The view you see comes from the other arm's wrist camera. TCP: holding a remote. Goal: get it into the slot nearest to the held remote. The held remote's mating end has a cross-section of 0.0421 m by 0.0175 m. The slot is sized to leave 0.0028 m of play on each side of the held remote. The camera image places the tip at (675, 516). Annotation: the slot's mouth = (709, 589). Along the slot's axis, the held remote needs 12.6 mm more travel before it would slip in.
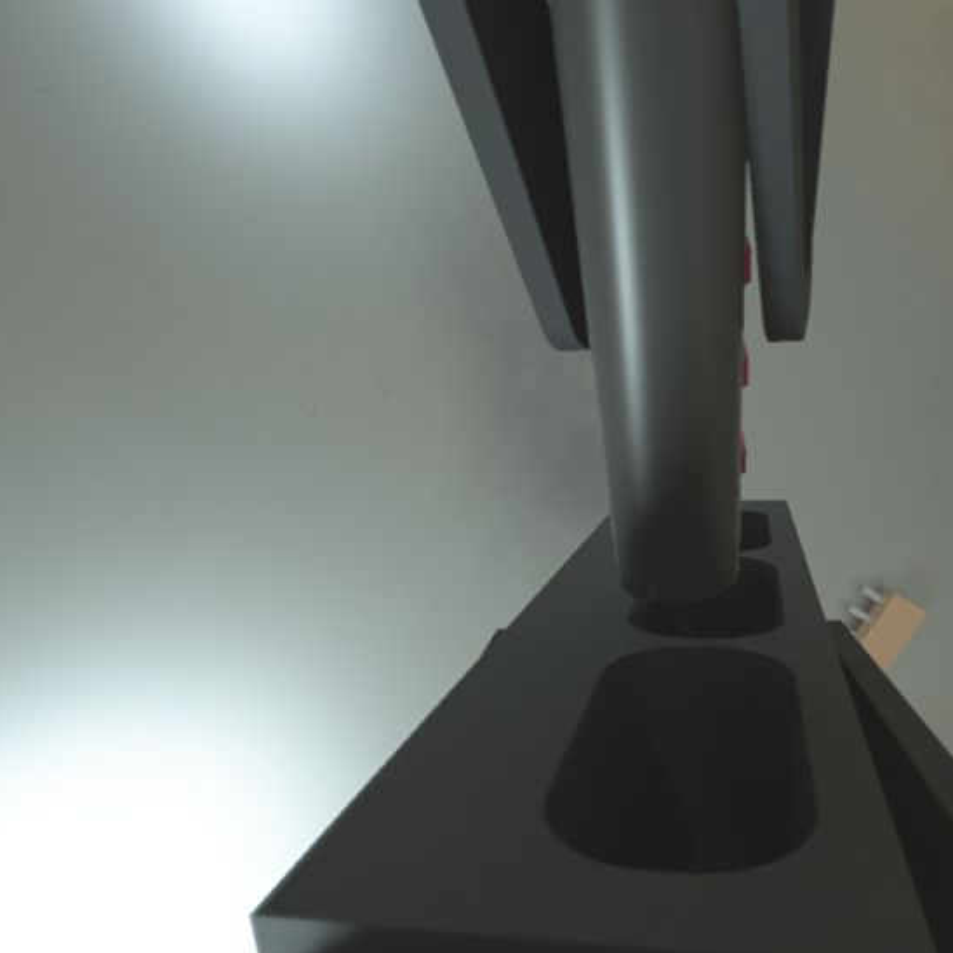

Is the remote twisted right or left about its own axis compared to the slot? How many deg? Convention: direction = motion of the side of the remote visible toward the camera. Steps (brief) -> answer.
Across its tip, its midline runs from (620, 519) to (731, 513)
Matched to the slot, that would run from (620, 516) to (731, 516)
So it's rolled about 5° right
Final answer: 5° right

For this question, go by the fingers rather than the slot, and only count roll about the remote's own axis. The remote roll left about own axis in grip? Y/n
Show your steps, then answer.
Across its tip, its midline runs from (620, 519) to (731, 513)
Square in the fingers, that would run from (622, 511) to (731, 521)
So it's rolled about 14° right
Final answer: no

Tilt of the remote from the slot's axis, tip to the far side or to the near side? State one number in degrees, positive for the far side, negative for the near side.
+24

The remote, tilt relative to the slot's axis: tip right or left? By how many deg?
1° right

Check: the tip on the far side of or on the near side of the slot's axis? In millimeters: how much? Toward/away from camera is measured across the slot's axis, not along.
1.9 mm to the near side

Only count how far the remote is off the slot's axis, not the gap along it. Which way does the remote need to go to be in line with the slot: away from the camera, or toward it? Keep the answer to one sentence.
It needs to go away from the camera.

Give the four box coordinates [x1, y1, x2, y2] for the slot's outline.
[627, 556, 784, 638]

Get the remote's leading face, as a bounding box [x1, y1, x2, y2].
[617, 448, 738, 604]

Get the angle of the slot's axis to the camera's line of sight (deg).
74

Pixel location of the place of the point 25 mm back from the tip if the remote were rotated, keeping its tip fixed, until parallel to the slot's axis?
(673, 348)
